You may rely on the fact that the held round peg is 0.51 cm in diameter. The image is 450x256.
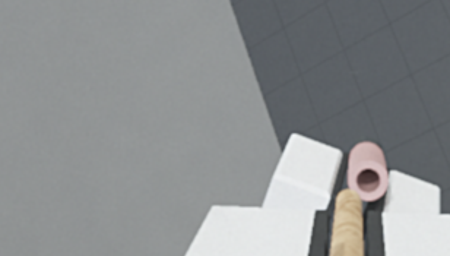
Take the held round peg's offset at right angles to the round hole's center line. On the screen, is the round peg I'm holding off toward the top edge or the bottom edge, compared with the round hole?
bottom

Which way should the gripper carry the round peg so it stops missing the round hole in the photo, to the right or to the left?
It should carry it to the right.

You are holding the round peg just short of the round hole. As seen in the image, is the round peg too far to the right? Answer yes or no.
No
